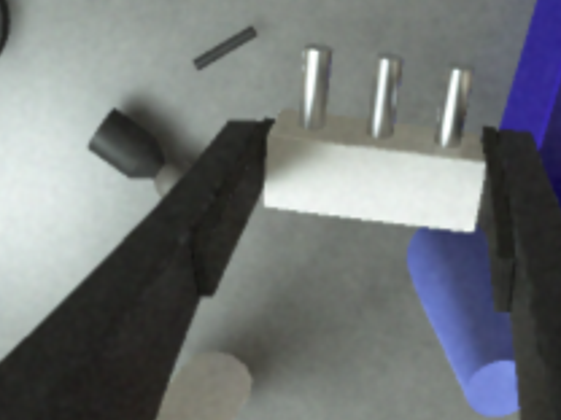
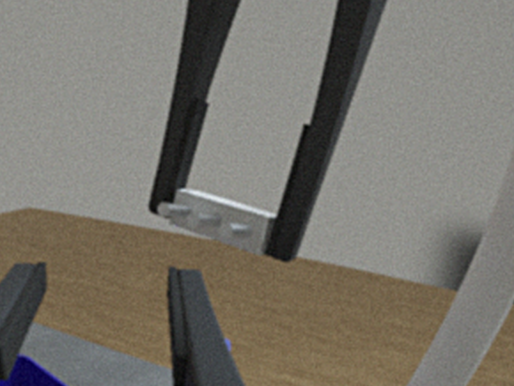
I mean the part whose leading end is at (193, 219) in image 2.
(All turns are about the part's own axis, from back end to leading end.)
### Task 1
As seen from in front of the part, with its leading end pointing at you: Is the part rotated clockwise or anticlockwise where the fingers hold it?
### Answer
Anticlockwise
